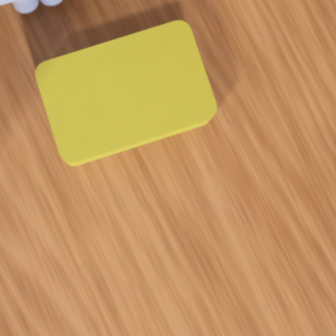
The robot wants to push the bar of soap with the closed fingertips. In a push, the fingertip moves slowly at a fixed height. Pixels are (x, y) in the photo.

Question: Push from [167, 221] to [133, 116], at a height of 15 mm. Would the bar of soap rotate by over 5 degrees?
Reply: No

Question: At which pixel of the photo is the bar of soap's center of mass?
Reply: [125, 94]
